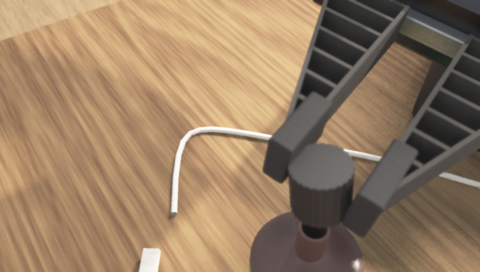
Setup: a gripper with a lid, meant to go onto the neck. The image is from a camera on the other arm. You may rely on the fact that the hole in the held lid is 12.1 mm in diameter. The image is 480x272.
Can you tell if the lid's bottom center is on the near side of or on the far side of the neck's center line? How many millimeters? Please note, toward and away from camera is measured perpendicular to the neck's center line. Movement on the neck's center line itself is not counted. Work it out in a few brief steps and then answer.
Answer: Bottom at (320, 203), neck at (314, 227)
Gap along the axis ≈ 19.1 mm
Pushed straight on, it lands at (312, 236)
Its miss has a component of 9.2 px to the near side
Scale that way ≈ 2.63 px/mm
Offset = 9.2 / 2.63 = 3.5 mm
Final answer: Near side, 3.5 mm

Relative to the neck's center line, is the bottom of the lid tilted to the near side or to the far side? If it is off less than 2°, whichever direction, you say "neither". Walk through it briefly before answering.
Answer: Bottom at (320, 203)
10 mm back along its center line: (320, 180)
If it were straight, that would be at (325, 183)
The difference has a component of 2.3 px to the far side
At about 2.85 px/mm, that's 2.3 / 2.85 = 0.8 mm
Its top leans asin(0.8 / 10) = 5° that way, so its bottom points to the near side
Final answer: Near side

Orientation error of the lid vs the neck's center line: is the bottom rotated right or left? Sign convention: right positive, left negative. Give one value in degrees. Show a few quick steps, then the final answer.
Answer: Bottom at (320, 203)
10 mm back along its center line: (320, 180)
If it were straight, that would be at (325, 183)
The difference has a component of 5.3 px left
At about 3.65 px/mm, that's 5.3 / 3.65 = 1.5 mm
Its top leans asin(1.5 / 10) = 9° that way, so its bottom points right
Final answer: +9

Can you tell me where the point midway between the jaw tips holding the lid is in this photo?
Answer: (316, 189)

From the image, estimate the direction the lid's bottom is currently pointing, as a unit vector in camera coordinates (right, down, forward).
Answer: [0.11, 0.75, 0.65]

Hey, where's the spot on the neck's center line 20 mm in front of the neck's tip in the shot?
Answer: (322, 192)

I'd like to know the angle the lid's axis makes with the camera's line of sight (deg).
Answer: 40°

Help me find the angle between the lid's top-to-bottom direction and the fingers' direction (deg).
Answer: 87°
